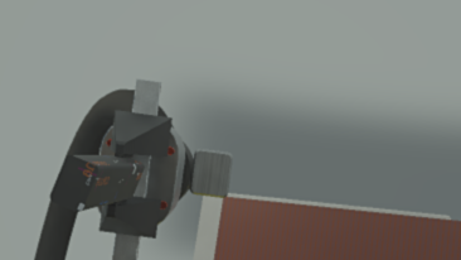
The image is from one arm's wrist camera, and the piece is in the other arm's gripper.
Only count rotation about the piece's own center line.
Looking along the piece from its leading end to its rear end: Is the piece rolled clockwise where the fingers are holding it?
Yes
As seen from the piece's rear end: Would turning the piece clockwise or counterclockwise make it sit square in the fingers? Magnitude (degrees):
15° clockwise
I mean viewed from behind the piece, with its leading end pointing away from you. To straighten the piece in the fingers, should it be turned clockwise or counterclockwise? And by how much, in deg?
15° clockwise
